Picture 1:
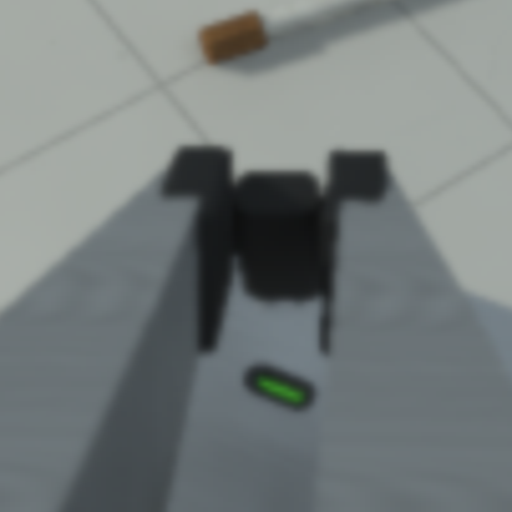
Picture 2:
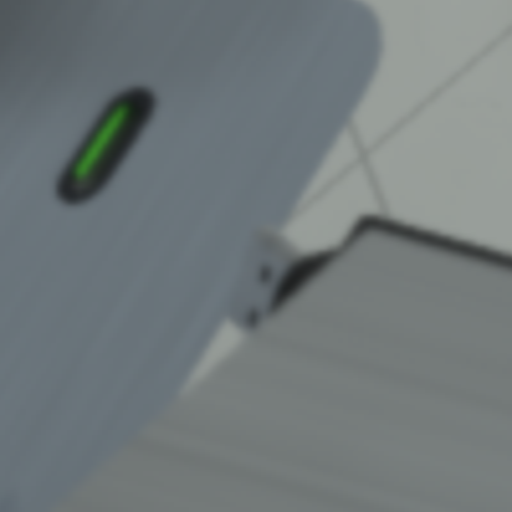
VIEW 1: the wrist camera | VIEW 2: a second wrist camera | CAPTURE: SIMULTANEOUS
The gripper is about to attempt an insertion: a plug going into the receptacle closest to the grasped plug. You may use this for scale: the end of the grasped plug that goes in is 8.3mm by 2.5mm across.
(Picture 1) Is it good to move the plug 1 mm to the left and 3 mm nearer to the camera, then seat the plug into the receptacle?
Not yet. Tilt the plug's tail end 2.1 degrees to the right, pivoting on its tip. Roll it 21.7 degrees clockwise, as seen from its tail end. Then make that move, and guide it straight in.
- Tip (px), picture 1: (287, 306)
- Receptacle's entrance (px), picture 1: (279, 386)
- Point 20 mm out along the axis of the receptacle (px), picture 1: (277, 323)
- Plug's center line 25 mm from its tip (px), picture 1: (278, 205)
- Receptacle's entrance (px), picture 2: (106, 144)
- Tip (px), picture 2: (249, 271)
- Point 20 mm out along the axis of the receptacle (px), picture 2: (225, 267)
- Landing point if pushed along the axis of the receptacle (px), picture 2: (132, 152)
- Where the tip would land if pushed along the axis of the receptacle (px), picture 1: (288, 369)
